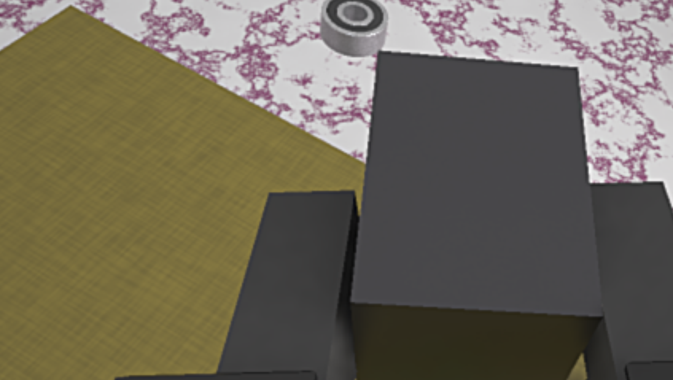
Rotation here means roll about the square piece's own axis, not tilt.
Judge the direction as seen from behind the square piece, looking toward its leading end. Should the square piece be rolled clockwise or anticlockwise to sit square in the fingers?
Anticlockwise
